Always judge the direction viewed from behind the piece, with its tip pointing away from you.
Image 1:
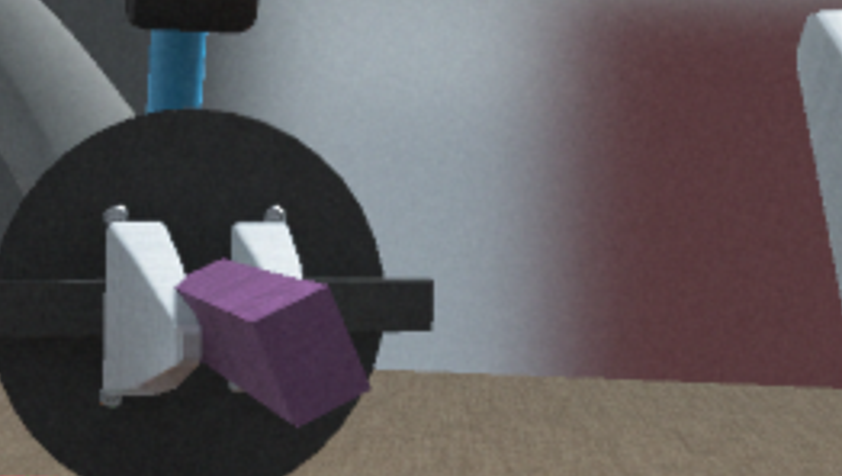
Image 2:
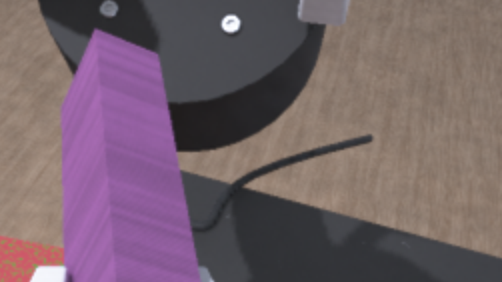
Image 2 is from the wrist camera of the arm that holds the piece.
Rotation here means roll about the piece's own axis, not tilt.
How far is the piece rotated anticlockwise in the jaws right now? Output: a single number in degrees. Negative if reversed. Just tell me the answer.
-24
